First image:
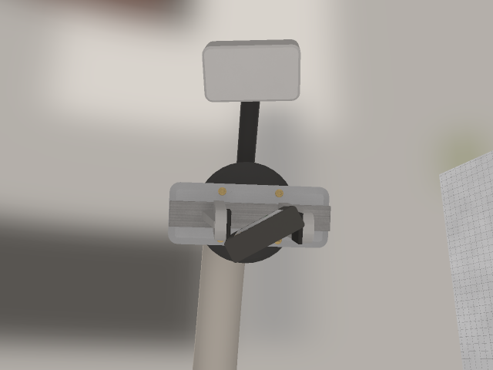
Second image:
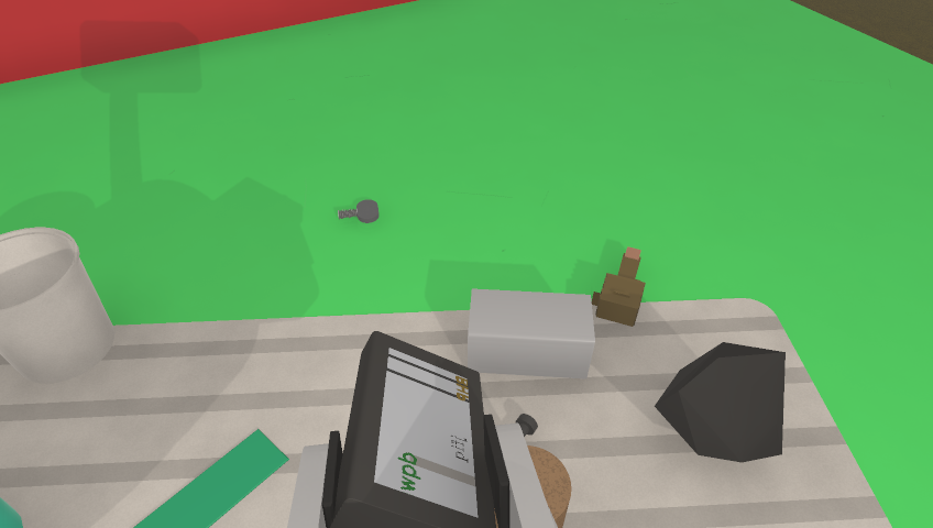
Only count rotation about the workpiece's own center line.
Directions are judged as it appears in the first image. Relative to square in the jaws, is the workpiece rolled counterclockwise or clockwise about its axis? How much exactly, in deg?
Counterclockwise, 30°

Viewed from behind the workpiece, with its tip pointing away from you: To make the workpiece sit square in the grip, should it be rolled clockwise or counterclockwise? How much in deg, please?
Counterclockwise, 30°

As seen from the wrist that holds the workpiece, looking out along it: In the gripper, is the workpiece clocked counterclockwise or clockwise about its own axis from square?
Clockwise
